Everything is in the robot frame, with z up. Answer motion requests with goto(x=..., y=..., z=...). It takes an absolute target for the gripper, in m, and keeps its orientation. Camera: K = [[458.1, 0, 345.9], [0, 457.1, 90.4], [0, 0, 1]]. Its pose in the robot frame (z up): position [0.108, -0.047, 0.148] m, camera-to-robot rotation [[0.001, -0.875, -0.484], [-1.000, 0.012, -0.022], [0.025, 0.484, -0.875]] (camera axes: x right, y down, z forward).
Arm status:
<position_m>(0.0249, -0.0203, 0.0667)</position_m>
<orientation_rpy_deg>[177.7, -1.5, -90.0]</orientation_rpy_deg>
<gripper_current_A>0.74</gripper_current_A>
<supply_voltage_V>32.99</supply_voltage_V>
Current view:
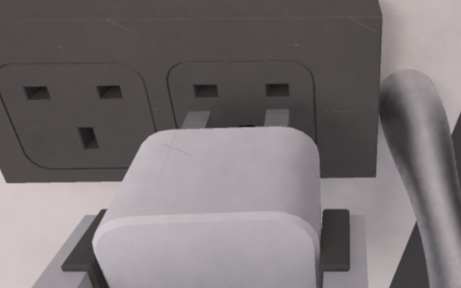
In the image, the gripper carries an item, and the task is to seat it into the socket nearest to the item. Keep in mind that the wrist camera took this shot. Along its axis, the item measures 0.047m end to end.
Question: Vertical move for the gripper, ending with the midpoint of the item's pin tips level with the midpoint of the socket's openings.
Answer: goto(x=0.0249, y=-0.0203, z=0.0547)
